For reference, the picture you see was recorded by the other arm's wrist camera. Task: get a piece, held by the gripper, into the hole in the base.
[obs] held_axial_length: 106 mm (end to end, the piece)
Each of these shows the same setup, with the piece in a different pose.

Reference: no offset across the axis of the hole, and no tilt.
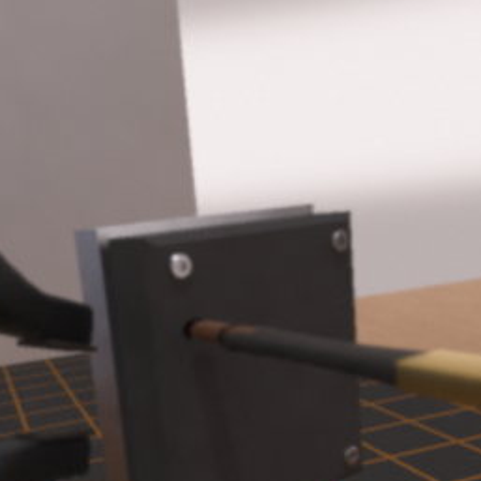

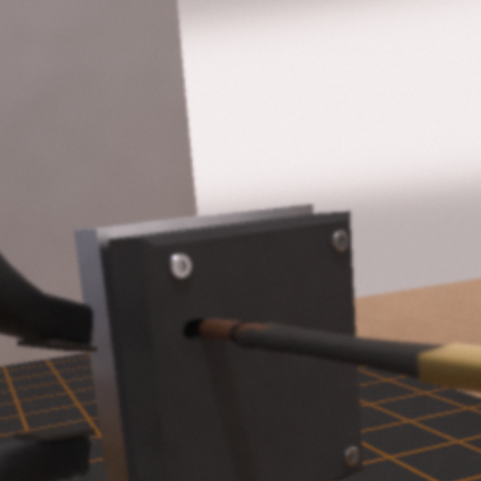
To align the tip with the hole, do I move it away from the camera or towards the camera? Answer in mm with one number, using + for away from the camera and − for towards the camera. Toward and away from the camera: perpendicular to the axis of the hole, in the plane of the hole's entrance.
-2.9
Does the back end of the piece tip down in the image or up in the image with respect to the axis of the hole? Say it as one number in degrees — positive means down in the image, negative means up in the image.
-1
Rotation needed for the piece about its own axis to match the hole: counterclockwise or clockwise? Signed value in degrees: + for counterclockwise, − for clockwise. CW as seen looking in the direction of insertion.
0
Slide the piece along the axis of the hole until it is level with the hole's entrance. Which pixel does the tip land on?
(209, 328)

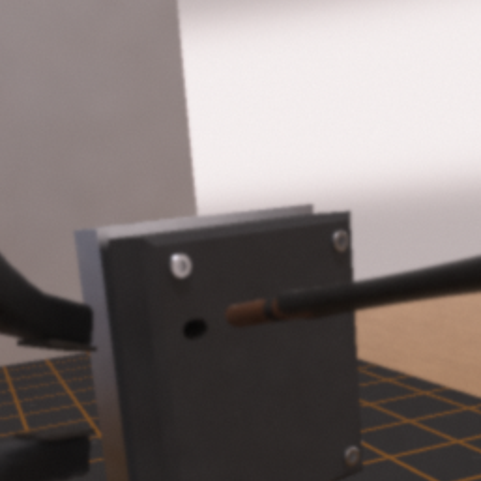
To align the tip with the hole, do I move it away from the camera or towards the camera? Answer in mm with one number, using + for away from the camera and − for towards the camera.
1.0
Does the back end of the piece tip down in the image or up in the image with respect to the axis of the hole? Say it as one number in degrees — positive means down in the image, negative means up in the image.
-12
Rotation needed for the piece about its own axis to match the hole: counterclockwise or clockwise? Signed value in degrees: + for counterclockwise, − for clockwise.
20
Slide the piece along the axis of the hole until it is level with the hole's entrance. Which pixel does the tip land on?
(193, 311)

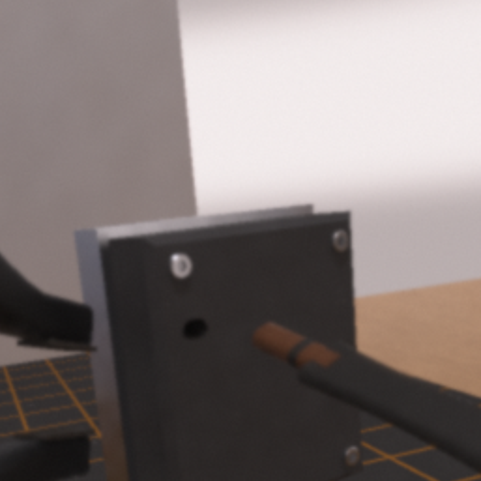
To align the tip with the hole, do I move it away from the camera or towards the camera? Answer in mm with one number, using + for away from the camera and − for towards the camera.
0.6
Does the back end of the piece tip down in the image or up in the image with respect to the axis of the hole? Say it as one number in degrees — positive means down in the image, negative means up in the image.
11
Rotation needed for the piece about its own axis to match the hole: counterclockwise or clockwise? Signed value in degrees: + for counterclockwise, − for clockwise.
-24
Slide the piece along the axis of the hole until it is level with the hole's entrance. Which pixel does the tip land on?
(193, 323)

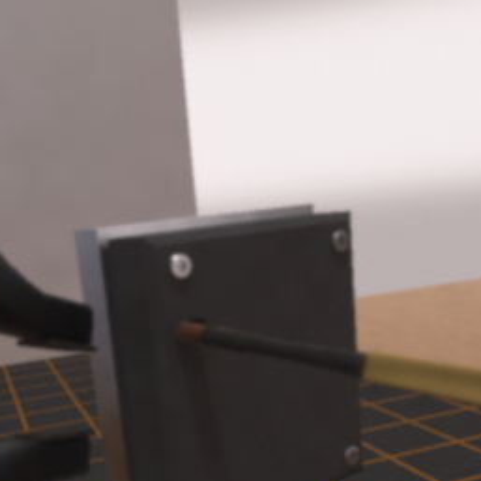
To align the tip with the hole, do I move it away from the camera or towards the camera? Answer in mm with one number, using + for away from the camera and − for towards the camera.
1.9
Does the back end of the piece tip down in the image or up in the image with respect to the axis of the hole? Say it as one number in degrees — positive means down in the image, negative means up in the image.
0
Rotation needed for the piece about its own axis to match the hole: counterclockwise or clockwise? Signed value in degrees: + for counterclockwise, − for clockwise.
20
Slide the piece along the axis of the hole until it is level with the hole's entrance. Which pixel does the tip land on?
(185, 331)

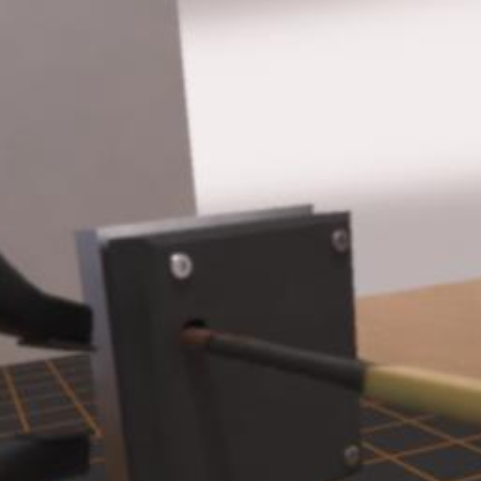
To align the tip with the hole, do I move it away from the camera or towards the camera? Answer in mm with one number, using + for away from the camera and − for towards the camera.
0.5
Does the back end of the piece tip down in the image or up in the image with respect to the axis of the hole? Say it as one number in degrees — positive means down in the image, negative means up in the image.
1
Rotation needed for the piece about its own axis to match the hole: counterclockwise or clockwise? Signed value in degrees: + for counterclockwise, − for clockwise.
12
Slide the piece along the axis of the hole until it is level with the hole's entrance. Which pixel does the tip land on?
(191, 337)

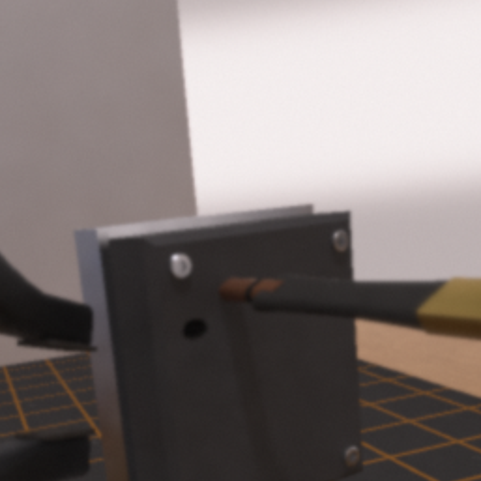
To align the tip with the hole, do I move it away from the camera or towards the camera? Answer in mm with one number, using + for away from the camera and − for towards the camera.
-5.7
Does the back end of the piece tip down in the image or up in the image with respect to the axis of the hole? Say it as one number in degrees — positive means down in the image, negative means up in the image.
0
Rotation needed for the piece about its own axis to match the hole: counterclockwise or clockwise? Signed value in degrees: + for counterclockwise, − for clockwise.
-26
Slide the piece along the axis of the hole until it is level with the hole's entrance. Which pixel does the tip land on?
(227, 289)
